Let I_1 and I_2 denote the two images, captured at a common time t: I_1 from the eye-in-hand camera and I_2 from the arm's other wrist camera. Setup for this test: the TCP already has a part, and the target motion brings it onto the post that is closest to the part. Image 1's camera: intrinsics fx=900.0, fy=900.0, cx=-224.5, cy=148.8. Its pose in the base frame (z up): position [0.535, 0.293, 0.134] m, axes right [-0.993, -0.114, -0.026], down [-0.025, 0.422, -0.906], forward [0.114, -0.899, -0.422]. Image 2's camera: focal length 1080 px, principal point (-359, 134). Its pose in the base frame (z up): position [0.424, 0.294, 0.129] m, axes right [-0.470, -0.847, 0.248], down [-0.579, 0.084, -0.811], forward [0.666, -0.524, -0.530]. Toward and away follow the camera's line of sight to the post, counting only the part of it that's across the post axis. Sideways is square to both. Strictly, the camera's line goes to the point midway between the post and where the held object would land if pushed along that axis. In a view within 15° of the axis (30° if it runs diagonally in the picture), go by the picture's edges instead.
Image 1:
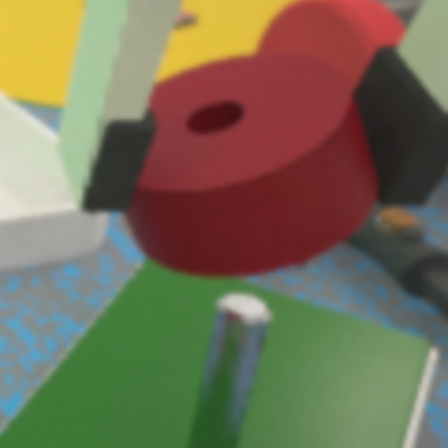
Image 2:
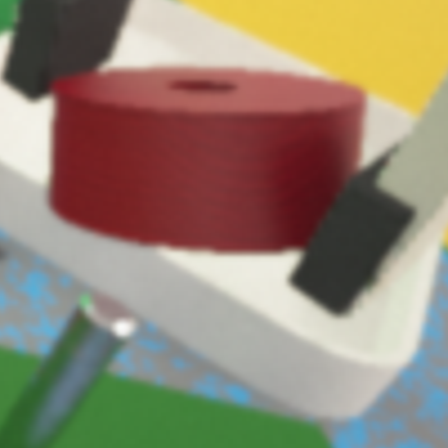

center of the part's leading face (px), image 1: (245, 203)
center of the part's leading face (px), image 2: (192, 213)
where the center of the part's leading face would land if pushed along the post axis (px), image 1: (228, 283)
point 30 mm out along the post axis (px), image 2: (232, 123)

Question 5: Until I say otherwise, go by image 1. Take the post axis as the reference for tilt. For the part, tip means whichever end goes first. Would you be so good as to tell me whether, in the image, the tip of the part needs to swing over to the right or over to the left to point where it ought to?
It needs to swing 23° over to the left.
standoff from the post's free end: 14.9 mm

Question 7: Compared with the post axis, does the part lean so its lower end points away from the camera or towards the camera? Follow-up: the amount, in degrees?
15 degrees away

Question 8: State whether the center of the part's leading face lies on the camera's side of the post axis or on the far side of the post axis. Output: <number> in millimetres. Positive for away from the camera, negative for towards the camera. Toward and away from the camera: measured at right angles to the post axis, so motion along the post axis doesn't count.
5.4

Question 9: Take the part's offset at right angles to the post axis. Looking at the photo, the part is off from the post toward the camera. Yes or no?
No
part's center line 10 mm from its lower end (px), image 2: (197, 137)
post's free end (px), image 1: (245, 304)
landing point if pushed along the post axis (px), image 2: (135, 297)
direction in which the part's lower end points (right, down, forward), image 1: [0.48, 0.80, 0.38]

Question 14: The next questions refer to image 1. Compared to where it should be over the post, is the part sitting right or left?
left

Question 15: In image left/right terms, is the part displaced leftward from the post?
Yes
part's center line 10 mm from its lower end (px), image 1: (227, 152)
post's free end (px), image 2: (111, 308)

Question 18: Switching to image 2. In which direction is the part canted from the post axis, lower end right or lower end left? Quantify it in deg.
26 degrees right

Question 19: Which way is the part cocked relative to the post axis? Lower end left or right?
right
